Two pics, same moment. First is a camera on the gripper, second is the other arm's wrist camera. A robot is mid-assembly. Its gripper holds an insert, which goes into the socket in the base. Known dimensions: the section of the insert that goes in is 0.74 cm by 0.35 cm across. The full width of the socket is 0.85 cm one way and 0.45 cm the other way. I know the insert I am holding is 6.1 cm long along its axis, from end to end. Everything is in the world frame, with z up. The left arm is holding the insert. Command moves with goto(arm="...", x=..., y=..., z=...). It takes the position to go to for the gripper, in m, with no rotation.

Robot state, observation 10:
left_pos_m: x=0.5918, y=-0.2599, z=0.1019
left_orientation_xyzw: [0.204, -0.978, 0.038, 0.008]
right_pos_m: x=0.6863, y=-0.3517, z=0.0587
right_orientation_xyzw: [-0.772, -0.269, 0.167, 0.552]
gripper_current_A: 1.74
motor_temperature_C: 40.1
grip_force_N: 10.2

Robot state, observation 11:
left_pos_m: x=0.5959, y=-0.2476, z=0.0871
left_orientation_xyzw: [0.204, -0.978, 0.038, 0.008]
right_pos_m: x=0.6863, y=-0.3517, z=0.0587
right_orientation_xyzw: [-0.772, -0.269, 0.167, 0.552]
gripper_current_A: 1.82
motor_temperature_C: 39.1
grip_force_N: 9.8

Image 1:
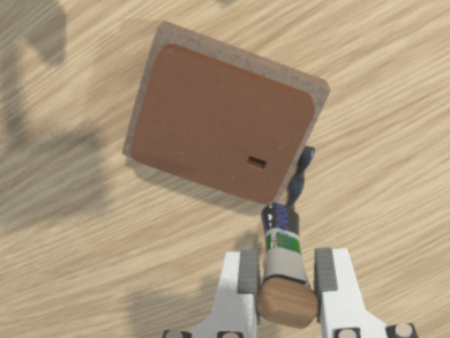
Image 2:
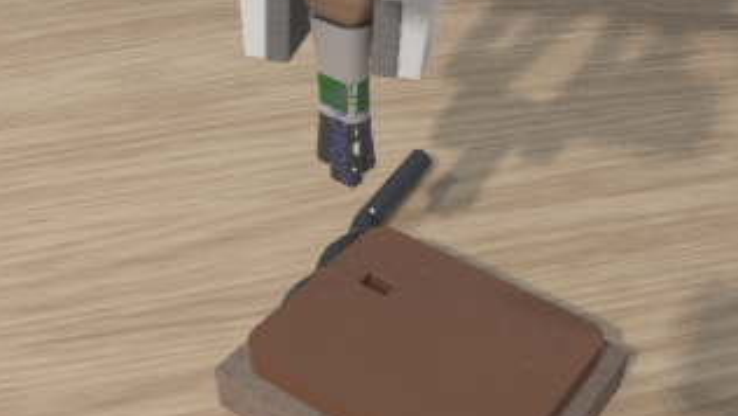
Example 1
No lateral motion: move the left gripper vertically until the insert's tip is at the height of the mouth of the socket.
goto(arm="left", x=0.5959, y=-0.2476, z=0.0593)
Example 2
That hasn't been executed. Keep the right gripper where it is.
goto(arm="right", x=0.6863, y=-0.3517, z=0.0587)
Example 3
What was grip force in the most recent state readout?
9.8 N
